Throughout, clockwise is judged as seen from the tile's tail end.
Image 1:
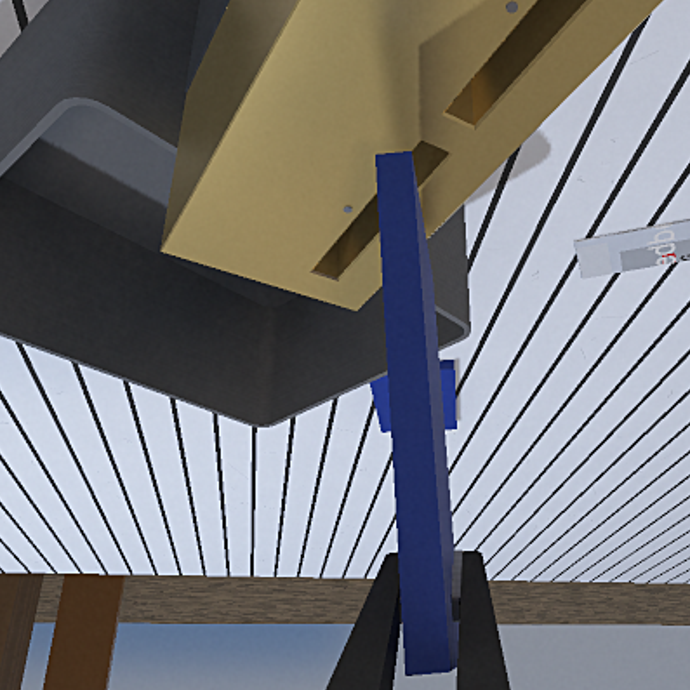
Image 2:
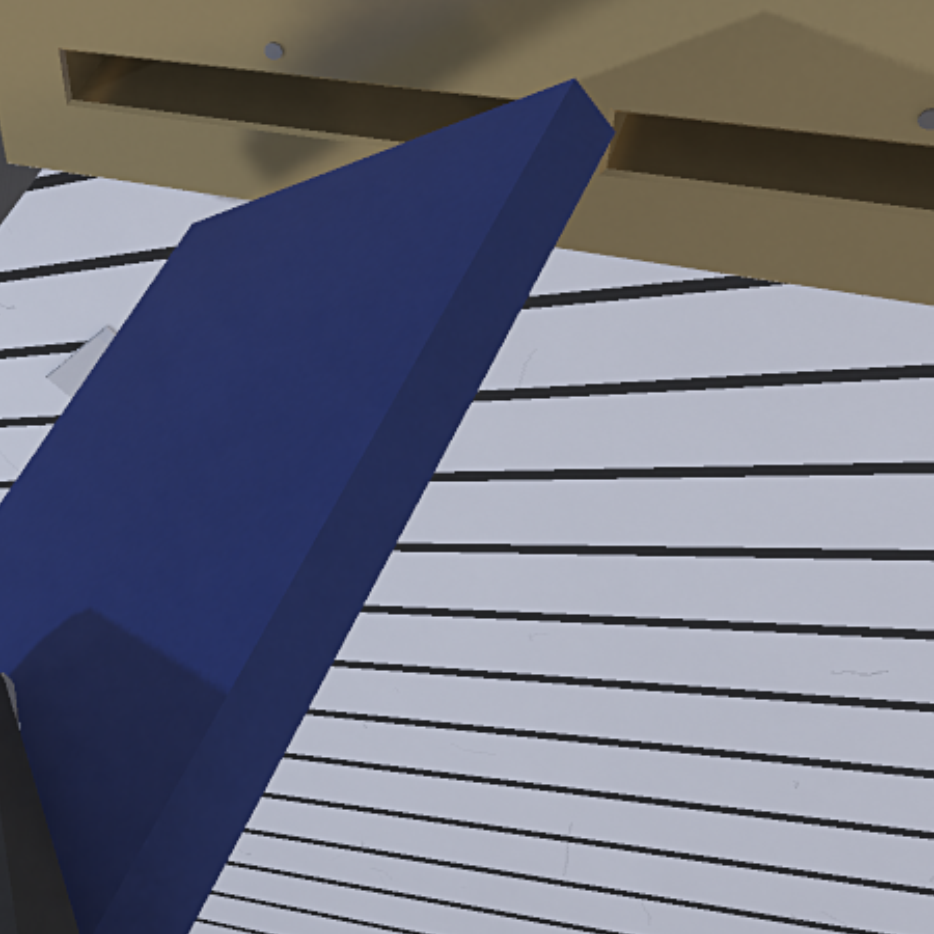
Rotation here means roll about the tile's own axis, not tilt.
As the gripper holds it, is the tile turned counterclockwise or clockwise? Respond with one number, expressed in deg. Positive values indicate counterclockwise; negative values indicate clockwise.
0.2

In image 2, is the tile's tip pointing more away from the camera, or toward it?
away

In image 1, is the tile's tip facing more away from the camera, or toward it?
away
